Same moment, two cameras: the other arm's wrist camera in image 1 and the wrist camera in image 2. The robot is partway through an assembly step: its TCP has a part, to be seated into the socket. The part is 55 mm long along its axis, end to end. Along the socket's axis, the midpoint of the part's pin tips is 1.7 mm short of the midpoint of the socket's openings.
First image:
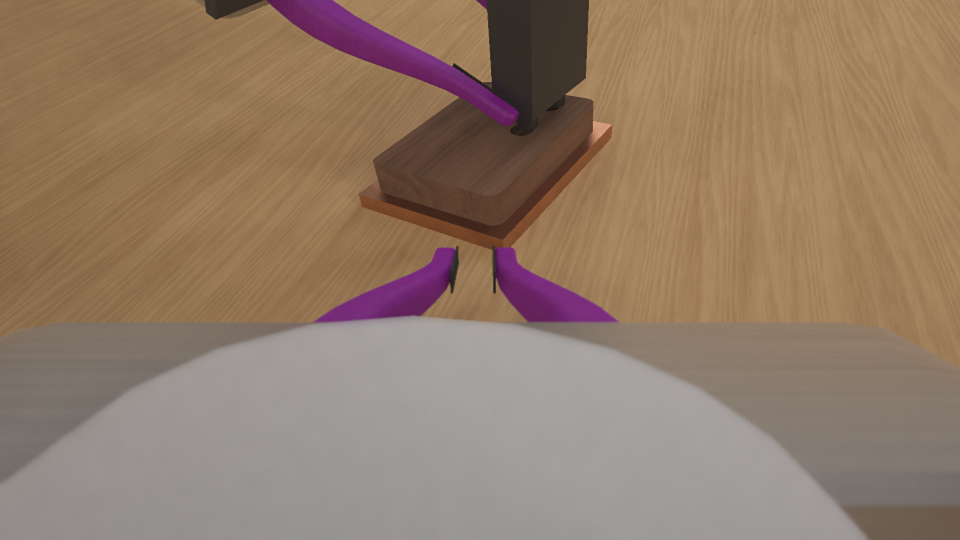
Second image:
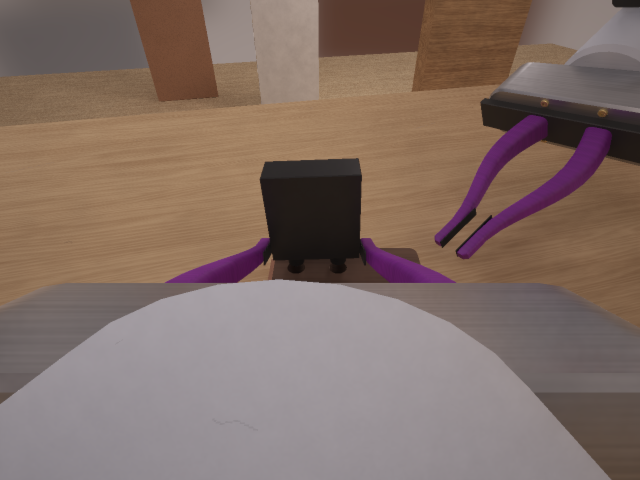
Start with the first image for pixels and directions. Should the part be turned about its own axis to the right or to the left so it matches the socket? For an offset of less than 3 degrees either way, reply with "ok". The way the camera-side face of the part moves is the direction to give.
ok

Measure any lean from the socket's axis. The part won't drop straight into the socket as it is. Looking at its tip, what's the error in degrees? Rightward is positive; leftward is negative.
-2°

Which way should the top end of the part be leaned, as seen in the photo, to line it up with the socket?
Left

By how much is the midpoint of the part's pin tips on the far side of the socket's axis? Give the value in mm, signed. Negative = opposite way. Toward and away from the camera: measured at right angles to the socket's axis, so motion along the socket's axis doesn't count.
-1.6

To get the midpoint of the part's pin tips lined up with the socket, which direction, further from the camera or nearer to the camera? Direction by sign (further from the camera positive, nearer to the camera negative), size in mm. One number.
1.6
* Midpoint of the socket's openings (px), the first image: (535,117)
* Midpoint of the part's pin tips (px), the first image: (541,115)
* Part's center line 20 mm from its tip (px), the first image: (541,66)
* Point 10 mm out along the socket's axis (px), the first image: (534,94)
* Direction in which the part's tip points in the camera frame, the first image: [0.06, 0.78, 0.63]
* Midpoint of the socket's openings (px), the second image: (317,267)
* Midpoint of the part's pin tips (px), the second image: (317,261)
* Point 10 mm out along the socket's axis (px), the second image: (316,253)
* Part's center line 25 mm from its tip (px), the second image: (314,223)
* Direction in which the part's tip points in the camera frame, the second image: [0.04, 0.78, 0.62]
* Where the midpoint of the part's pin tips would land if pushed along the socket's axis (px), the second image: (317,263)
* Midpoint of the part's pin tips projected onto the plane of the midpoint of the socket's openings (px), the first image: (542,119)
